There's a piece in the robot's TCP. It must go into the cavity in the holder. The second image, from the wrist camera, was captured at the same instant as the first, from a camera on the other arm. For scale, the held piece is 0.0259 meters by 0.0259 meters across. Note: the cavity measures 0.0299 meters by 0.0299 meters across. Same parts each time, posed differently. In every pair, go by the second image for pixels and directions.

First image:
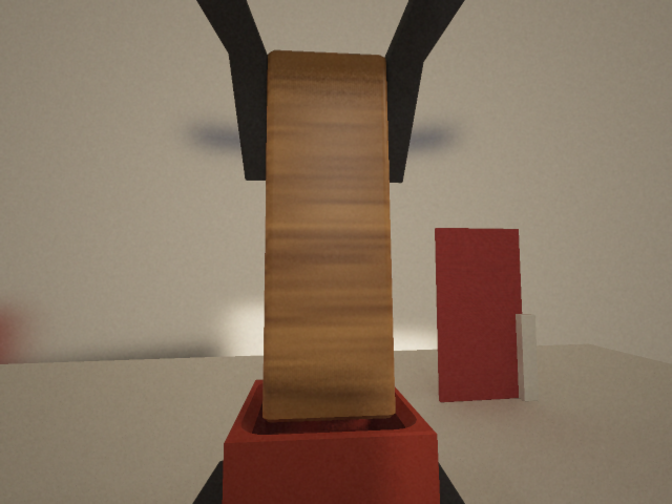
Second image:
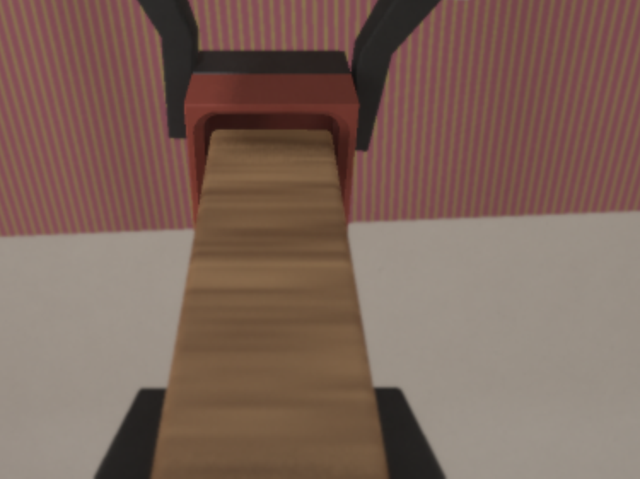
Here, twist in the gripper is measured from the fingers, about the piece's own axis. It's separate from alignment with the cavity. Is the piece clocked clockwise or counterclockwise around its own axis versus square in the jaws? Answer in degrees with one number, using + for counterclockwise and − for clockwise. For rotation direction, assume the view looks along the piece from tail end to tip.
0.0
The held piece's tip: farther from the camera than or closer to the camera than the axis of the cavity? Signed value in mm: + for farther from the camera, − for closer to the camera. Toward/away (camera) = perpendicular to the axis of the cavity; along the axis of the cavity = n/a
0.0
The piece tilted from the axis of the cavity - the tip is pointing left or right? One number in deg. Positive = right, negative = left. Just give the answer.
0.0
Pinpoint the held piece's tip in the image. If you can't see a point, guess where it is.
[271, 175]

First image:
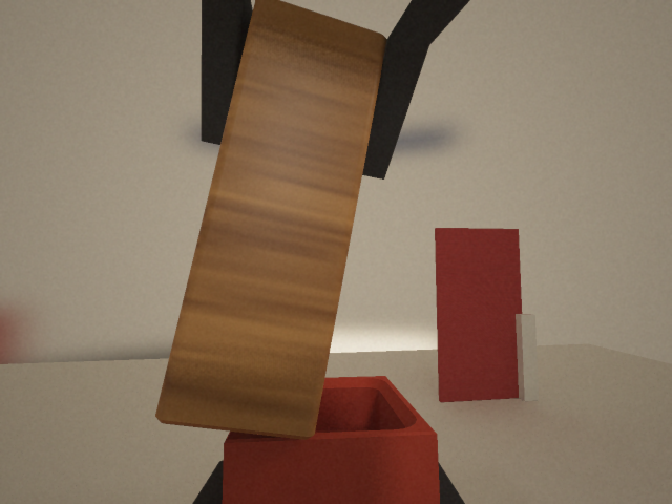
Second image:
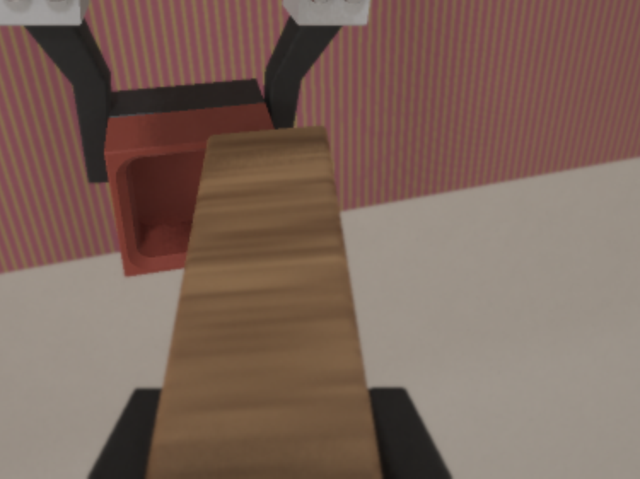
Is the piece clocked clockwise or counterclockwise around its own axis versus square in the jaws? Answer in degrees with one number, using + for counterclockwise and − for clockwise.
6.4
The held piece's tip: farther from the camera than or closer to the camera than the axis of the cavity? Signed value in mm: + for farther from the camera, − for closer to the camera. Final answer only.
-7.0
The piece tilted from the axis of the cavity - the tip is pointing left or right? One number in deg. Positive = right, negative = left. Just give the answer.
11.1
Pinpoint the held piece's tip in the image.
[272, 175]
